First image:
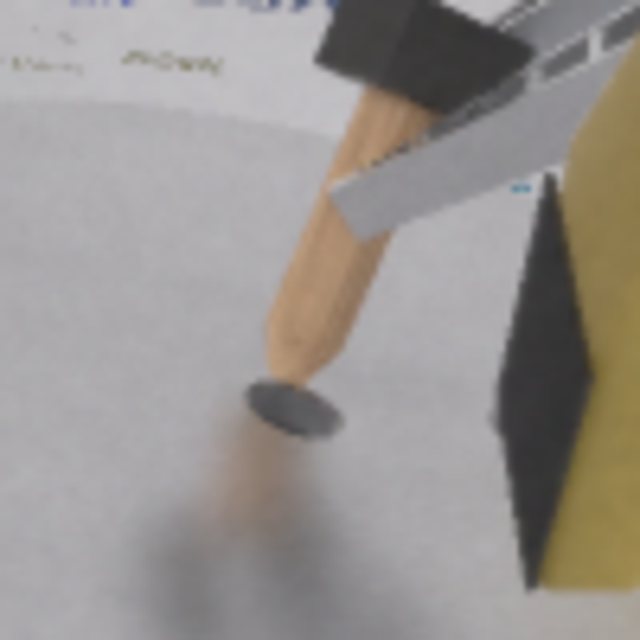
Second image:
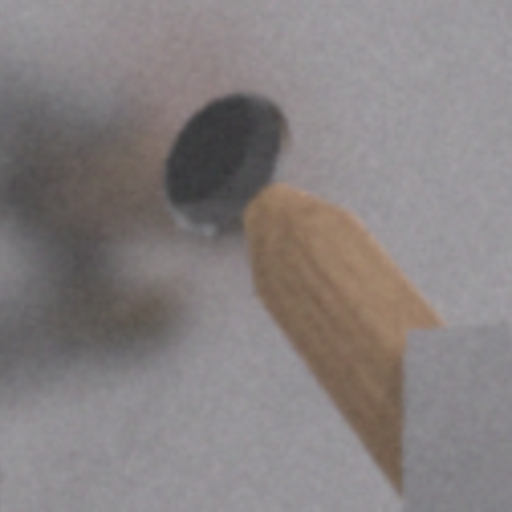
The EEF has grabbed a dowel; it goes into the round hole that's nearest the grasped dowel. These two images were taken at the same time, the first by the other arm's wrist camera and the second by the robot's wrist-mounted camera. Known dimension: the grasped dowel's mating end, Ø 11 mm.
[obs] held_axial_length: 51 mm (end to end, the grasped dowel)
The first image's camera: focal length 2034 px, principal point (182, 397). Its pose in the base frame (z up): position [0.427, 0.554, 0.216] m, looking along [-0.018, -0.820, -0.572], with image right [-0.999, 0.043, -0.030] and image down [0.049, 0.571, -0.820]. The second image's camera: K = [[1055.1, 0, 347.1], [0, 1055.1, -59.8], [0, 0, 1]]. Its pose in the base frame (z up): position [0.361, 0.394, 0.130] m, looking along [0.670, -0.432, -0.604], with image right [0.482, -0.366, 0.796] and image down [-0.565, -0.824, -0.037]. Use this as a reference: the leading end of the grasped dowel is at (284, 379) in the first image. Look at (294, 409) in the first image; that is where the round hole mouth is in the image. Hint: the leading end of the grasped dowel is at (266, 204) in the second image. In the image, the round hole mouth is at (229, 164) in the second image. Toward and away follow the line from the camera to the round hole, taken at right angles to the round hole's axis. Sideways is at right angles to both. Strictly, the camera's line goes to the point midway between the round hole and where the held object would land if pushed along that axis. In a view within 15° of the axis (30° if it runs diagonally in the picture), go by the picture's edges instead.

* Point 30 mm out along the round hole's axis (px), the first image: (370, 204)
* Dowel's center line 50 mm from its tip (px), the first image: (438, 21)
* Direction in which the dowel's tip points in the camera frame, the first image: [-0.39, 0.91, 0.12]
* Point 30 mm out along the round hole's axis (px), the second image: (470, 327)
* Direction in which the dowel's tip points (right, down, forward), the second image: [-0.59, -0.55, 0.60]
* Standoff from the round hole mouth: 1 mm
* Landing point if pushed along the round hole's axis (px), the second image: (260, 199)
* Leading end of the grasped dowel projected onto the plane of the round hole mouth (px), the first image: (282, 386)
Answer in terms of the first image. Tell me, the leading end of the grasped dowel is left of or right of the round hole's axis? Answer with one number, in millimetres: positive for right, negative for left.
-3
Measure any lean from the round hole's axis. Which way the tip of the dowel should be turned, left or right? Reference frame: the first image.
It should be turned to the right.
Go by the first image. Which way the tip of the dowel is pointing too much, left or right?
It points too much to the left.
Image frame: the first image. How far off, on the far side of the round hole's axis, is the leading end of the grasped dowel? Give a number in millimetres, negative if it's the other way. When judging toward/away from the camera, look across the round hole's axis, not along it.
5
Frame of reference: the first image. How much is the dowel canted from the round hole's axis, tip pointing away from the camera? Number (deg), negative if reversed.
-21.1
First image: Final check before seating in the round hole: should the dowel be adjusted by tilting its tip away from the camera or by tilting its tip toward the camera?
It should be adjusted by tilting its tip 21.1° away from the camera.
